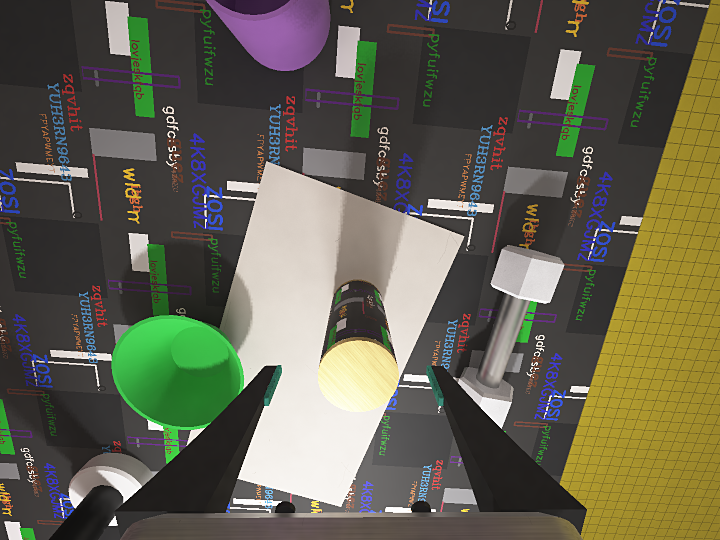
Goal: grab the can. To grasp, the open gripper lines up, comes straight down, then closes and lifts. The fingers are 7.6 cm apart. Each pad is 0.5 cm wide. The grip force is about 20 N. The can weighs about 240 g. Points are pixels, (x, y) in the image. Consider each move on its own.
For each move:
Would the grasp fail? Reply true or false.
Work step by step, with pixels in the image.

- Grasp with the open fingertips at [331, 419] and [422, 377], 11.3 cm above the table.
Way in: clear.
Between the pads: nothing. They close 0.6 cm to the side of it.
Answer: true

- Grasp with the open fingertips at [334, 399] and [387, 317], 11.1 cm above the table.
Way in: clear.
The fingers overlap it by 2.3 cm from their tips.
Width at the pads: 5.2 cm
Once gripped, the pads press on it head-on.
Weight: about 240 g
Center of mass: [357, 331], 0.1 cm horizontally from the middle of where it's gripped
The pads can hold that.
Answer: false

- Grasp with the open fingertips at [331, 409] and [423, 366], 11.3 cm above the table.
Way in: clear.
The fingers overlap it by 2.1 cm from their tips.
They only catch its edge, so the first finger pushes it aside.
Answer: true
